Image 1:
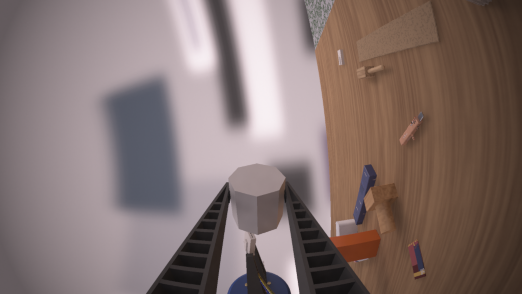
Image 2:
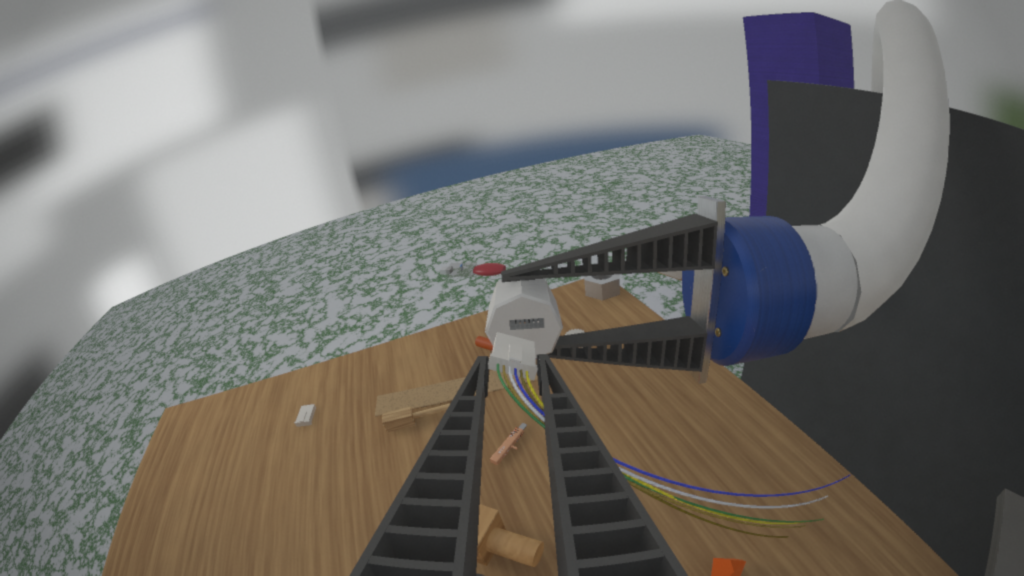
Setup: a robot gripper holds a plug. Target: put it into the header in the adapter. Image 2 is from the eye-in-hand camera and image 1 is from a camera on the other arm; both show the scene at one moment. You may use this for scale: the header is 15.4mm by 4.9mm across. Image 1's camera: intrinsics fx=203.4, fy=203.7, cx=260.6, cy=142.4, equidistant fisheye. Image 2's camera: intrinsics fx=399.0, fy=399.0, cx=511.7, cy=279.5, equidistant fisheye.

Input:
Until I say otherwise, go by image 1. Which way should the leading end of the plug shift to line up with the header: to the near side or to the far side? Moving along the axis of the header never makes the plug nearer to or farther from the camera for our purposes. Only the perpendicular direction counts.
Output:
Near side

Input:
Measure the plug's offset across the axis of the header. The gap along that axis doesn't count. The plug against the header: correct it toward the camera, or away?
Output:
toward the camera

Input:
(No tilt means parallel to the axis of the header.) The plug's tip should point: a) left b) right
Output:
a

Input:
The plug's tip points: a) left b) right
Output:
b

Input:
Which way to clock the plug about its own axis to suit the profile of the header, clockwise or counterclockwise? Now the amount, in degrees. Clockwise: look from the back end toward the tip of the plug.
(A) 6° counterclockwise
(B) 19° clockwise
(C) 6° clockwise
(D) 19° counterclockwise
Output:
D

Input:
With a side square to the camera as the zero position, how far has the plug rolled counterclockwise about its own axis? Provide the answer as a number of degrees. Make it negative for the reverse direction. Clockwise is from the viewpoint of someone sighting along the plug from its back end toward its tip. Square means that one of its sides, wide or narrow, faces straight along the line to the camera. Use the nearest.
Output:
-22

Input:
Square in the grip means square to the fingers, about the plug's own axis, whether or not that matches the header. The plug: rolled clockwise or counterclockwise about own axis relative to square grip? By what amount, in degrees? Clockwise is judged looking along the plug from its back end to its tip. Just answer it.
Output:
Clockwise, 17°
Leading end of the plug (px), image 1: [250, 232]
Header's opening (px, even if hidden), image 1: [253, 218]
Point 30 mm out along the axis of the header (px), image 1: [254, 243]
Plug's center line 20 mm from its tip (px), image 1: [249, 246]
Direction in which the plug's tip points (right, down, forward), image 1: [0.09, -0.90, -0.43]
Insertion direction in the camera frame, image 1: [-0.01, -0.91, -0.42]
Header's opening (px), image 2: [527, 324]
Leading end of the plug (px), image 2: [514, 341]
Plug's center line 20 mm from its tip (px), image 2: [512, 363]
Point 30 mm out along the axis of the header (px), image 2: [529, 357]
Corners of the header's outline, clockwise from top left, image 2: [509, 320], [544, 317], [544, 327], [510, 330]
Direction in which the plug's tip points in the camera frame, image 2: [0.03, -0.23, 0.97]
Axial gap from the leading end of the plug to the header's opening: 22 mm
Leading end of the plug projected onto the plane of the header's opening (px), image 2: [514, 319]
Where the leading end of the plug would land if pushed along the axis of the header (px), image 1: [249, 213]

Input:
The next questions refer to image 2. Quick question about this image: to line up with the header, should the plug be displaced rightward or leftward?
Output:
It should be displaced rightward.

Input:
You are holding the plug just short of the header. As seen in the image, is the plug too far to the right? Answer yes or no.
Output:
No

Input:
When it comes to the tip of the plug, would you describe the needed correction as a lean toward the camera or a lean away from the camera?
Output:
Toward

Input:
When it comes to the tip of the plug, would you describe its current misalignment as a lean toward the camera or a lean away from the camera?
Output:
Away
